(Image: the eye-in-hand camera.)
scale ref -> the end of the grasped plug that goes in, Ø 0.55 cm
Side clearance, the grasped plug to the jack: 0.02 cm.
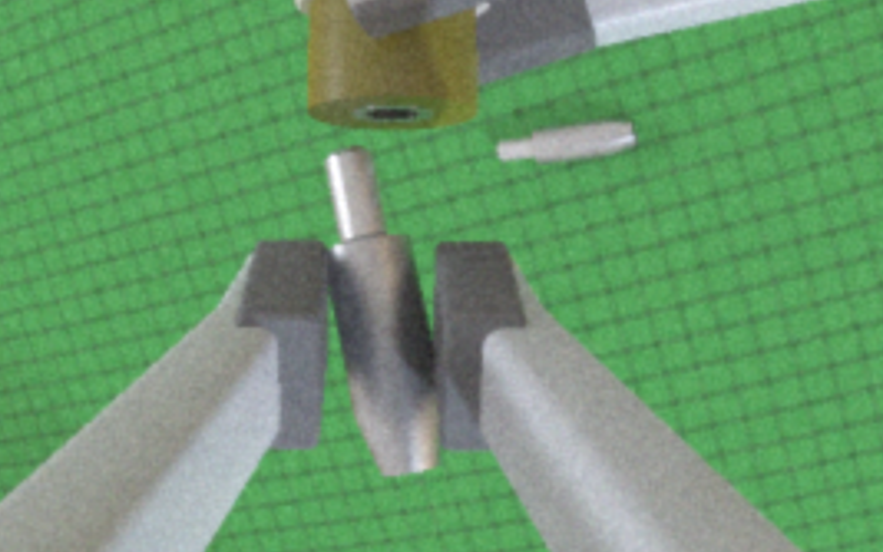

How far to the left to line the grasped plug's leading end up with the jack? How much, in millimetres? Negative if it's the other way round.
-5.0
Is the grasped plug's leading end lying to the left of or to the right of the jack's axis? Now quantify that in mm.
5.0 mm left
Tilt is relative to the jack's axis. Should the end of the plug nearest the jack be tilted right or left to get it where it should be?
right
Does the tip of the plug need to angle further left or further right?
Further right
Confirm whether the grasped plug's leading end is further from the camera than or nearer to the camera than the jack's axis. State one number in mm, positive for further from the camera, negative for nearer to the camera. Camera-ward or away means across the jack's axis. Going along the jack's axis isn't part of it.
8.8
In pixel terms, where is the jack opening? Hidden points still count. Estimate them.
[392, 113]
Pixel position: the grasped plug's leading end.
[347, 149]
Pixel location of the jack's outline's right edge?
[419, 113]
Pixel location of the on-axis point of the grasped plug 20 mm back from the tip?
[382, 322]
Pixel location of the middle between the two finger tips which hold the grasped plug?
[380, 300]
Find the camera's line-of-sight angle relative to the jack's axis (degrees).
78
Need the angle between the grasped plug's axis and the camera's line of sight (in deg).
80
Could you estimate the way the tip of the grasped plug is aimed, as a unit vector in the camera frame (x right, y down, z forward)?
[-0.19, -0.95, 0.25]
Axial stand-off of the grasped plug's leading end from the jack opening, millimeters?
2.4 mm
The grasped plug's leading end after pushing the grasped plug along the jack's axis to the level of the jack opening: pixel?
[347, 129]
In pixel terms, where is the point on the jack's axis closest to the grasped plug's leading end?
[392, 135]
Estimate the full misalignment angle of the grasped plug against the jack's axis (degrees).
12
